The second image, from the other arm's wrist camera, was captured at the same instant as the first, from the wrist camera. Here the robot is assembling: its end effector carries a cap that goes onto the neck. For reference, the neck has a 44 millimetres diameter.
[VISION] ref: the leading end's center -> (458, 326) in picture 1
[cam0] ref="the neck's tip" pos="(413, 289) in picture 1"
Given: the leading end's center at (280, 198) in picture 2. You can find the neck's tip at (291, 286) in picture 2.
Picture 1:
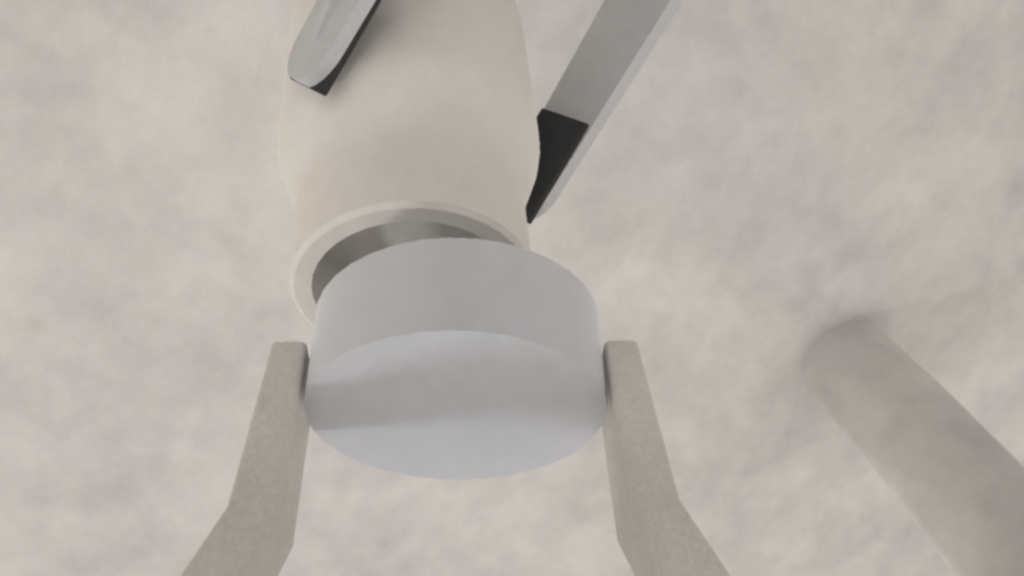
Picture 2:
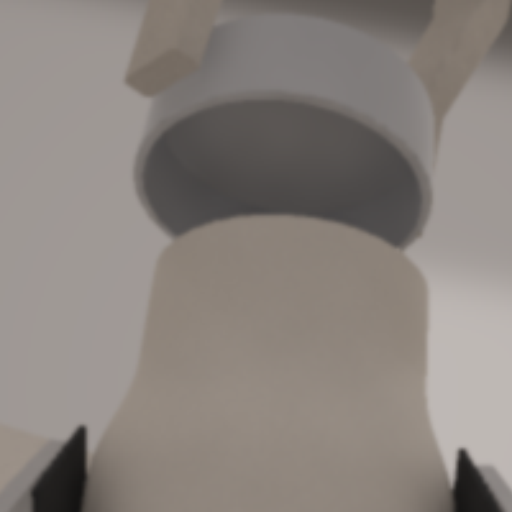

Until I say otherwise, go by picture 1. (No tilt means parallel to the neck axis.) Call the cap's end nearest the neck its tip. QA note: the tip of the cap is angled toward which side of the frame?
Right
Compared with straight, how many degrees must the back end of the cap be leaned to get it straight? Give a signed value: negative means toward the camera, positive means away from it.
-2°
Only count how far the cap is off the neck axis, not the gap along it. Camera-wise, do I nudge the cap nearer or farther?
farther
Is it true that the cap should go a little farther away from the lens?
Yes
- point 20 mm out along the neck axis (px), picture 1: (415, 382)
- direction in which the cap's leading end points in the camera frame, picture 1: [-0.02, -0.80, 0.60]
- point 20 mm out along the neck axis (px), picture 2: (301, 184)
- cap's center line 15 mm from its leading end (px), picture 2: (291, 130)
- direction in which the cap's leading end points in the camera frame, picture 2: [-0.10, 0.90, -0.43]
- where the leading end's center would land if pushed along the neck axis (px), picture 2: (273, 260)
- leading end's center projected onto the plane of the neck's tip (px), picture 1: (455, 275)
